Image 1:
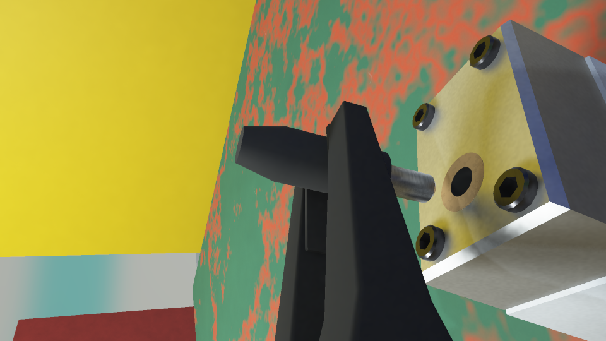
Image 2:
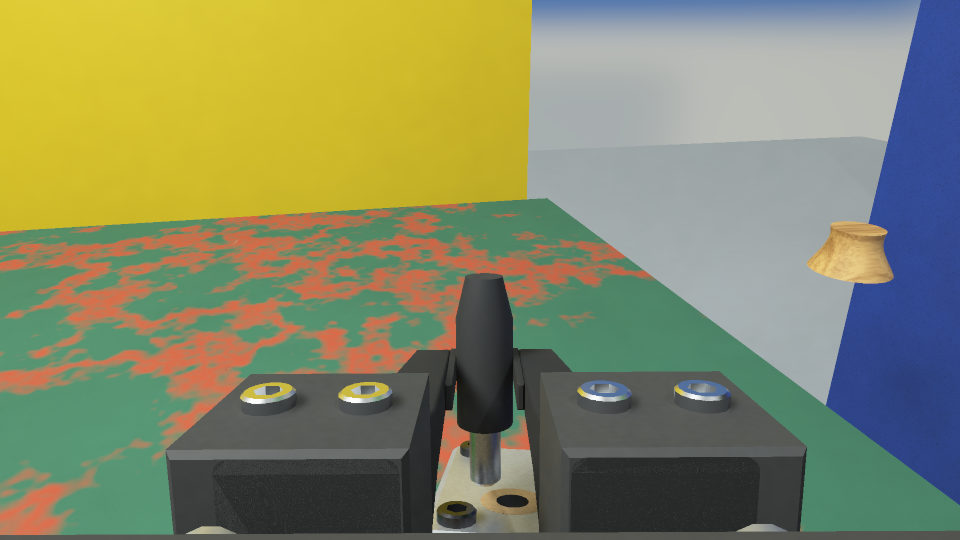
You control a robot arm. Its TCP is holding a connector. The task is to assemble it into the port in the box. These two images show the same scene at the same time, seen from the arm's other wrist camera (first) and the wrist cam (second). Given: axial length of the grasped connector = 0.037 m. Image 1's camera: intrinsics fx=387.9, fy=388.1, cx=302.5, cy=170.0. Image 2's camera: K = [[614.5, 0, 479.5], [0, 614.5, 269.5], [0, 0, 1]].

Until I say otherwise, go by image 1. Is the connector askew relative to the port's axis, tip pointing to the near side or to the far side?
far side
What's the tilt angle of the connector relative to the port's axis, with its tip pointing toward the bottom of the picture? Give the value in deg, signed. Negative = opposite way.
-7
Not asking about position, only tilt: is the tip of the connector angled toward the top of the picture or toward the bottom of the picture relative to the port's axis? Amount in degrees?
up, 7°
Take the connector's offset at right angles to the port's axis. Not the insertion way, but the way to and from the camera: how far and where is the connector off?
3.4 mm too far from the camera
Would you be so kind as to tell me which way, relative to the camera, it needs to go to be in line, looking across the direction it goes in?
Toward the camera
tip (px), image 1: [429, 189]
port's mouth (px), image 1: [461, 181]
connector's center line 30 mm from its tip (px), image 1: [277, 153]
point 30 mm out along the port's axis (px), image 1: [310, 121]
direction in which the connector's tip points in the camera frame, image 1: [0.94, 0.22, 0.26]
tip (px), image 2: [485, 481]
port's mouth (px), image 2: [512, 501]
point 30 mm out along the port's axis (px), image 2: [517, 331]
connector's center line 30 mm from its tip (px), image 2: [484, 315]
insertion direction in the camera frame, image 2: [-0.03, 1.00, 0.03]
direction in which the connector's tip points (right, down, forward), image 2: [0.01, 0.99, 0.16]
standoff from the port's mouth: 3.3 mm
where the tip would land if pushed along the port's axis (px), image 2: [484, 499]
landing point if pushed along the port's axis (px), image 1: [444, 195]
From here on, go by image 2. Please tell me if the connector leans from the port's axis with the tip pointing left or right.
right
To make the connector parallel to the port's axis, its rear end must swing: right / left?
right
